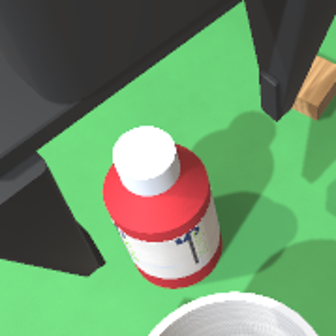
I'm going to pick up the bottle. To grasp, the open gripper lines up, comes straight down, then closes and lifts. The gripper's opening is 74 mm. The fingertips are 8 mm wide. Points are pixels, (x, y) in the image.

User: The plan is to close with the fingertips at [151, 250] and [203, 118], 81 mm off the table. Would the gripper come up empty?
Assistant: Yes
